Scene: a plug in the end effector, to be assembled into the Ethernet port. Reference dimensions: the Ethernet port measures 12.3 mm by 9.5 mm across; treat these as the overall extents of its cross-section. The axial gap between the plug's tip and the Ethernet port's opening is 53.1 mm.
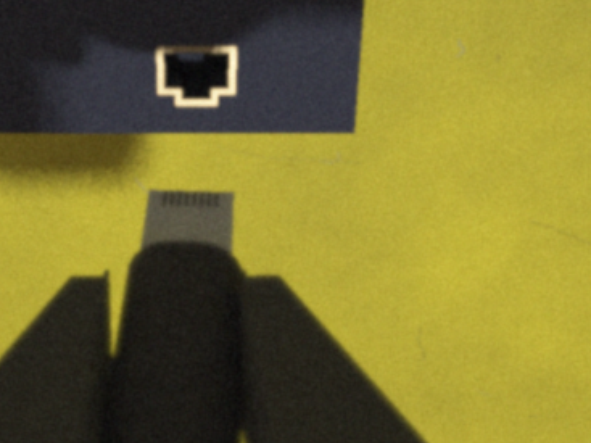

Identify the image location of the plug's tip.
(191, 209)
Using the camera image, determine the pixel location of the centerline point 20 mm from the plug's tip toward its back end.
(183, 303)
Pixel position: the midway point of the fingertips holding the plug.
(175, 328)
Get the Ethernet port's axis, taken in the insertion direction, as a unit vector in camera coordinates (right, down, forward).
[0.03, -0.42, 0.91]
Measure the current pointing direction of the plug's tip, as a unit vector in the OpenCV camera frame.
[0.08, -0.51, 0.86]
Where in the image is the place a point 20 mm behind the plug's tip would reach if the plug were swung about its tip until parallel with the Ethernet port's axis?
(192, 289)
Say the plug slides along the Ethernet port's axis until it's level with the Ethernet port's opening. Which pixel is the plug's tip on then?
(190, 71)
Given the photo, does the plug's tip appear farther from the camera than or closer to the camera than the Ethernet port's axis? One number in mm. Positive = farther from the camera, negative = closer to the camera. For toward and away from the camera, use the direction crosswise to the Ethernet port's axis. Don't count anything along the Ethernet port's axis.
0.1
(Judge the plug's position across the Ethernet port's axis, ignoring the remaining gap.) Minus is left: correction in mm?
1.1 mm
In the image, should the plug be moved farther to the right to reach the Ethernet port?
Yes
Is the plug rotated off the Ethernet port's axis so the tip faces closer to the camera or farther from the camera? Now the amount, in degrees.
6° closer
